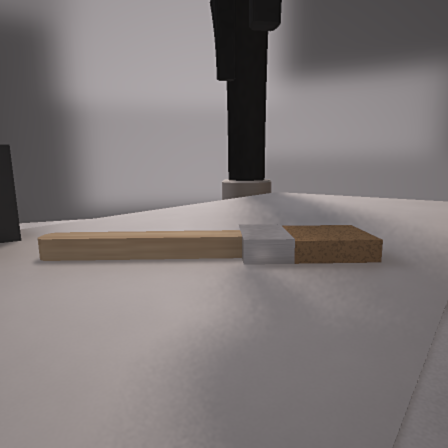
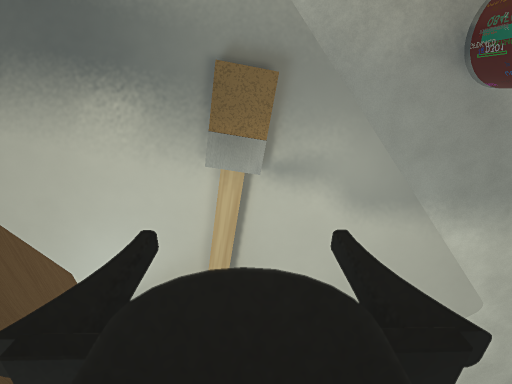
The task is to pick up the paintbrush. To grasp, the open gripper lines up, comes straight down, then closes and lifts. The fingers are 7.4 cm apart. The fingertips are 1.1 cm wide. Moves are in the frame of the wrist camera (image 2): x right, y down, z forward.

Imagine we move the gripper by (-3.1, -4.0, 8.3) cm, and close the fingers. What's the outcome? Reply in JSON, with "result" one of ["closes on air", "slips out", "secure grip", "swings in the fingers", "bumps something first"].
{"result": "bumps something first"}

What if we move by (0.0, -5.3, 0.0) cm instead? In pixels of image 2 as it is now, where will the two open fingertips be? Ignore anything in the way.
(157, 115) and (331, 117)

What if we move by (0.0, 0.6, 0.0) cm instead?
(157, 255) and (331, 254)

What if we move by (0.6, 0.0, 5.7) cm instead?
(201, 223) and (315, 223)

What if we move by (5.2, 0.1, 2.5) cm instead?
(275, 233) and (414, 233)
